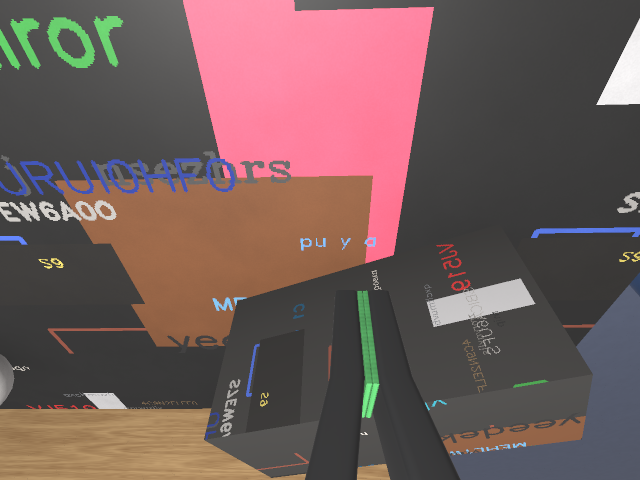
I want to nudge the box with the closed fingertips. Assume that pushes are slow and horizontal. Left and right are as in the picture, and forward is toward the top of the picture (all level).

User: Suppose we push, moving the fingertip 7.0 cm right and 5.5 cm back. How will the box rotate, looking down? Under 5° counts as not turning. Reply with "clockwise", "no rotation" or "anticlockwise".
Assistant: clockwise
